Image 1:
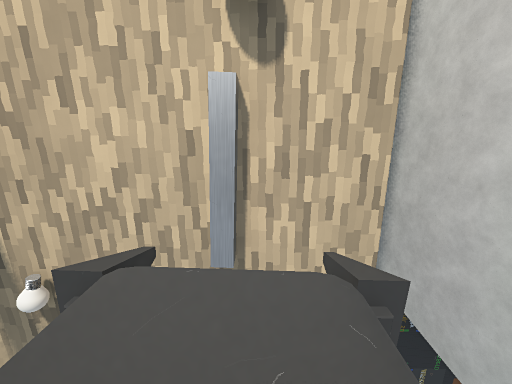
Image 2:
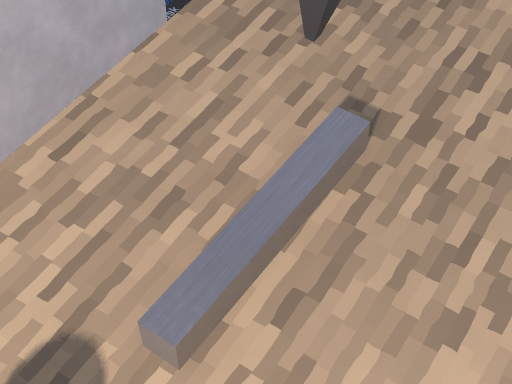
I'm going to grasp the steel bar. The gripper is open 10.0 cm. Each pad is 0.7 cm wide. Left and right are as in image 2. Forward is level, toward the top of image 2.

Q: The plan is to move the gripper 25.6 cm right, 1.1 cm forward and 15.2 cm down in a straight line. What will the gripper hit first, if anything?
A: Nothing
